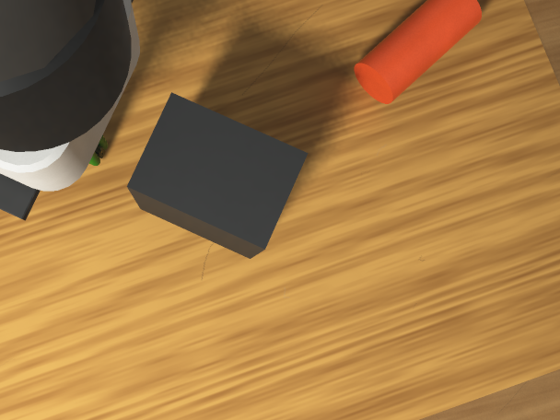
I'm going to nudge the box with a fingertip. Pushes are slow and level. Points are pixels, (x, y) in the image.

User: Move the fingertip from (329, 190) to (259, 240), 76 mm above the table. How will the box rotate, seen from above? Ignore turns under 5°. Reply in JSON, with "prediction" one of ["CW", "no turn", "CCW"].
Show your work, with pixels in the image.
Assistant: In the image, it goes mostly left.
The center of mass is at (214, 184). Projected to the push's height, it's at (217, 172).
The push's line passes below the center of mass.
Pushing left, below the center of mass, turns it clockwise.
Answer: {"prediction": "CW"}
